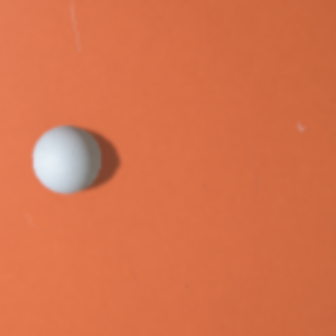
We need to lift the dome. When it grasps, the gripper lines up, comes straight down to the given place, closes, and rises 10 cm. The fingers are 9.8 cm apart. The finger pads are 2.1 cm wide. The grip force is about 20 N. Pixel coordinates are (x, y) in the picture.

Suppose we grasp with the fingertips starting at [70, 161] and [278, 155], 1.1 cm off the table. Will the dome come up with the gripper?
No.
